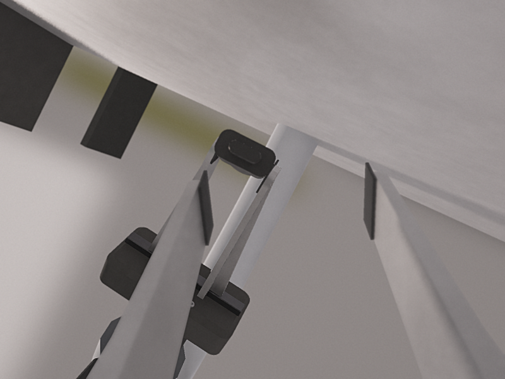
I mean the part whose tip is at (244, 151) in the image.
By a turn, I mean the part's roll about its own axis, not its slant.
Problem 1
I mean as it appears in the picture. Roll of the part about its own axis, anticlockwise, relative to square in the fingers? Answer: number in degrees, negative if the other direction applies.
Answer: 5
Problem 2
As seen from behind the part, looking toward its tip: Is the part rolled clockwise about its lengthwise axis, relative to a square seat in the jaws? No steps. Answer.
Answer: yes
